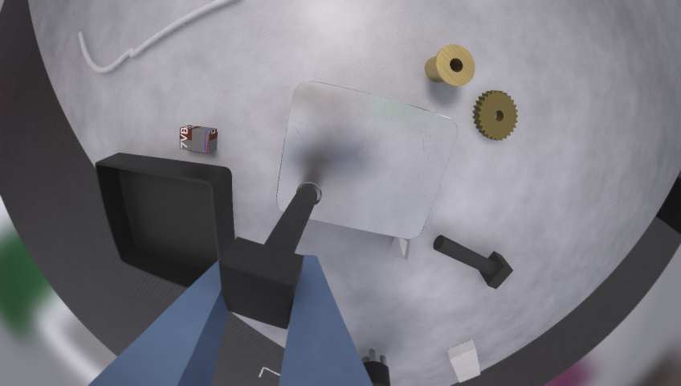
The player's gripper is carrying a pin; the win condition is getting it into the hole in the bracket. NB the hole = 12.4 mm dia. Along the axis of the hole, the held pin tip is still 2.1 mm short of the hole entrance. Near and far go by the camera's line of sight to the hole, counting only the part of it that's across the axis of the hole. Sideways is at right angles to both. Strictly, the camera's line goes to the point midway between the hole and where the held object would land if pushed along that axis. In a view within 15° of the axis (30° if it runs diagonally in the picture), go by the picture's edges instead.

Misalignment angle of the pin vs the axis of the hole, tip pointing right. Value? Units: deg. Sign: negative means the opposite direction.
3.0
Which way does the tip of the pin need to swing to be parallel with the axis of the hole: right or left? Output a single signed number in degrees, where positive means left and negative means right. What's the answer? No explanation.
3.0
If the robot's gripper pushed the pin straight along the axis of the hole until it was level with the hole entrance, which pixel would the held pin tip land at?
(307, 194)
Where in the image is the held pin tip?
(307, 195)
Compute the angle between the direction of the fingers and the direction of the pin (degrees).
9.8
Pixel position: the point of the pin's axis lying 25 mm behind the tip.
(295, 217)
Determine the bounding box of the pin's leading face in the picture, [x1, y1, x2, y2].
[296, 185, 317, 205]
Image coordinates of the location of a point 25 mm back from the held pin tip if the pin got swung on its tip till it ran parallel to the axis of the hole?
(298, 217)
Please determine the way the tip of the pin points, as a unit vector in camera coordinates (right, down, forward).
[0.09, -0.39, 0.92]
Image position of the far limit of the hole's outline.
(305, 203)
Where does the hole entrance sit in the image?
(309, 194)
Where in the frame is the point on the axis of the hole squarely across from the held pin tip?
(308, 195)
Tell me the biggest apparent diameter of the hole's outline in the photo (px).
22
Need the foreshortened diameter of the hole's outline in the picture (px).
20
